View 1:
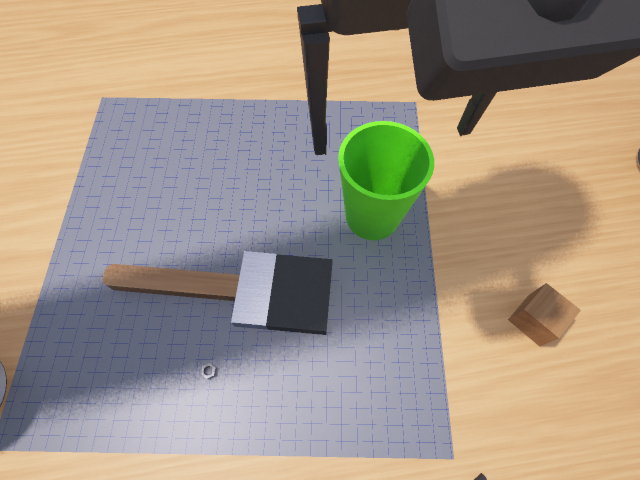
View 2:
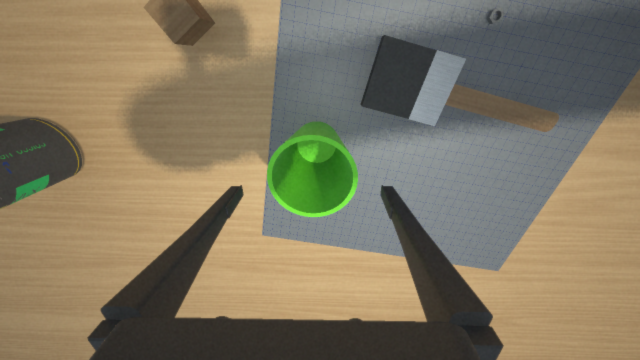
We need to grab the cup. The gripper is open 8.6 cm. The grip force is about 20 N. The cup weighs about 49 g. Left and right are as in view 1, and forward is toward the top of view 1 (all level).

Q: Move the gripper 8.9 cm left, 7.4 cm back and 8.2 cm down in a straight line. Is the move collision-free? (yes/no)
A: no
